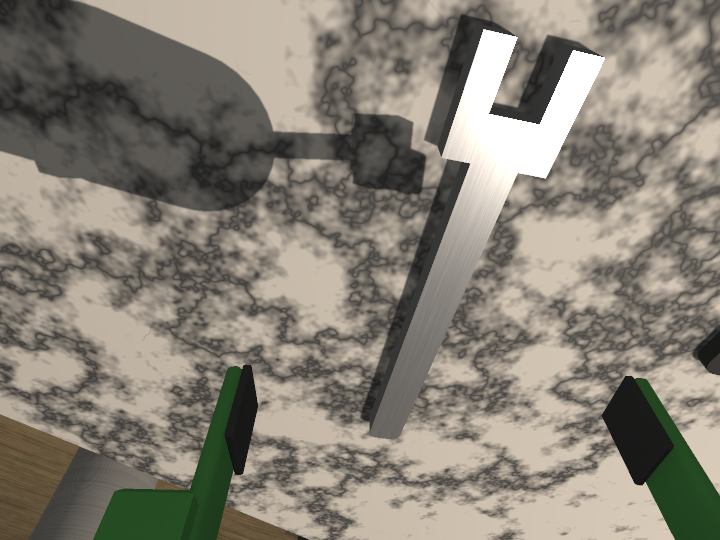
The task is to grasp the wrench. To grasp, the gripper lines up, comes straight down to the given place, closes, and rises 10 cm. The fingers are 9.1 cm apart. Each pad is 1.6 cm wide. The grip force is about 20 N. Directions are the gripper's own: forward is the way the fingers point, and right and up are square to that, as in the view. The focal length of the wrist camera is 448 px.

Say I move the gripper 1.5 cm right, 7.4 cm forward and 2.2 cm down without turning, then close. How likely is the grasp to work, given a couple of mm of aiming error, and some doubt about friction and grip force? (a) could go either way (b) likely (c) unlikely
c
